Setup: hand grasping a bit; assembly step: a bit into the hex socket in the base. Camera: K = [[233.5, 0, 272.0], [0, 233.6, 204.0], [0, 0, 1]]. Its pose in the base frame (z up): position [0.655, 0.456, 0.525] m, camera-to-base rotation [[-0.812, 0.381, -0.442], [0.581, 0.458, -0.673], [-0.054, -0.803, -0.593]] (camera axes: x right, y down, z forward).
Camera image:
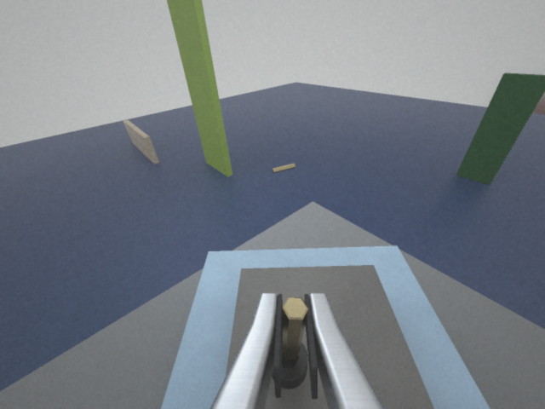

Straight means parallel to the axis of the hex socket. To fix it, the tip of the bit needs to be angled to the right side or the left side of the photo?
It needs to be angled to the right side.
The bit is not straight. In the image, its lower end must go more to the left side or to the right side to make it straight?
right
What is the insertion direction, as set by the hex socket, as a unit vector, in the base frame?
[0.00, 0.00, -1.00]
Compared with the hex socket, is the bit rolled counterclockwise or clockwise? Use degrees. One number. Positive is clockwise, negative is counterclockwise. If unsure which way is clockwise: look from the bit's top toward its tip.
2
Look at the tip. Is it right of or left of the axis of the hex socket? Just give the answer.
Right
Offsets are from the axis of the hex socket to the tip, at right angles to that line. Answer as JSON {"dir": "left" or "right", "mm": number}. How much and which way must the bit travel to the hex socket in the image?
{"dir": "left", "mm": 1}
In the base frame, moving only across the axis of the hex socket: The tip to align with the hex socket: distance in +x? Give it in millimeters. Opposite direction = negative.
2
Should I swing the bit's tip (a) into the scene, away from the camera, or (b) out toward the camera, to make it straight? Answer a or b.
b
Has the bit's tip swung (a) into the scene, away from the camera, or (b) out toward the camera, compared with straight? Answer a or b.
a
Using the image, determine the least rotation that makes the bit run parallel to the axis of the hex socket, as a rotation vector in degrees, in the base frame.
[5, -1, 0]
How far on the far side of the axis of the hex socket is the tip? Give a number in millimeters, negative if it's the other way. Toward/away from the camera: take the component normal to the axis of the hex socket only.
2
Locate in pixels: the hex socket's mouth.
(287, 356)
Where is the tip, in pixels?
(290, 350)
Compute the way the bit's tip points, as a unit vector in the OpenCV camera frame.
[0.01, 0.75, 0.66]
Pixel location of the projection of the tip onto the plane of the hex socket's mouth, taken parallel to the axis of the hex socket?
(290, 353)
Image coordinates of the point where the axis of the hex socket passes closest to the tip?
(287, 353)
